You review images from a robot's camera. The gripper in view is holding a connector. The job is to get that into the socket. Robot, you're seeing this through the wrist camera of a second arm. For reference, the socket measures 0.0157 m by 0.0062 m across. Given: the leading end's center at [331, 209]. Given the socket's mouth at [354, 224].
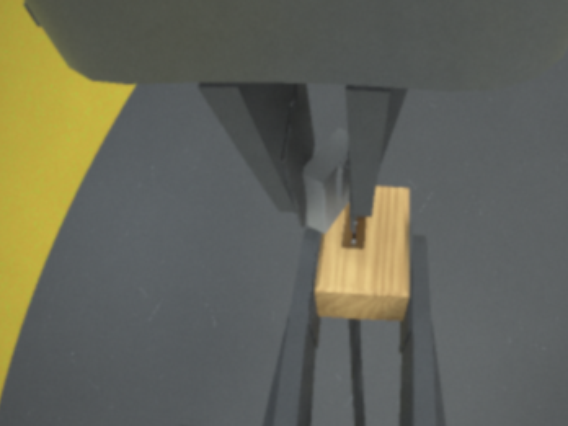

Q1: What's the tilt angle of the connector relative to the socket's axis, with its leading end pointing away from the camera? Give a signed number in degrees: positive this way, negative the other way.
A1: 1
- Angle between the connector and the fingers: 14°
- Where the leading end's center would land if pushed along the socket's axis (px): [332, 223]
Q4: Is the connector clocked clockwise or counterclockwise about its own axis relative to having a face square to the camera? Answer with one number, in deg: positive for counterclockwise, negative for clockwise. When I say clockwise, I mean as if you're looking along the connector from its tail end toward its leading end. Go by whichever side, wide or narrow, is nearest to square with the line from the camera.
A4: -32
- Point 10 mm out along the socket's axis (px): [355, 200]
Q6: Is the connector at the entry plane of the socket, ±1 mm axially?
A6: No
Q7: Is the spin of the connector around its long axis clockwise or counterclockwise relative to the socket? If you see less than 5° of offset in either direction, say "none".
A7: Clockwise
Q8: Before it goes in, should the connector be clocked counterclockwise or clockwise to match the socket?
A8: counterclockwise
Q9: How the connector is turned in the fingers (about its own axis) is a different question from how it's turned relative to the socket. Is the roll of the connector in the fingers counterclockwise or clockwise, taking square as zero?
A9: Clockwise
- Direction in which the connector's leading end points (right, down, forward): [-0.10, 0.59, 0.80]
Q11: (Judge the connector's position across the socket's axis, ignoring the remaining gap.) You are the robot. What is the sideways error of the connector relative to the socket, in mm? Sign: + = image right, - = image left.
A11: -6.0 mm
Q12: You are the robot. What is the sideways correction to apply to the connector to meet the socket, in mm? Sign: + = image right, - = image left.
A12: +6.0 mm
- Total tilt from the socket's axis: 1°
